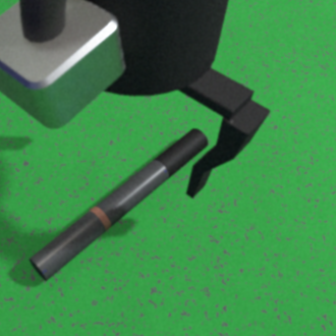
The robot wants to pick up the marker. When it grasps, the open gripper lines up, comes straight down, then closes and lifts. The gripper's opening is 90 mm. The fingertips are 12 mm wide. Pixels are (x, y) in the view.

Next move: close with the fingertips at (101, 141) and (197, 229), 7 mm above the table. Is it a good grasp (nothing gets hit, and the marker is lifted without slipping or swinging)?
Yes.
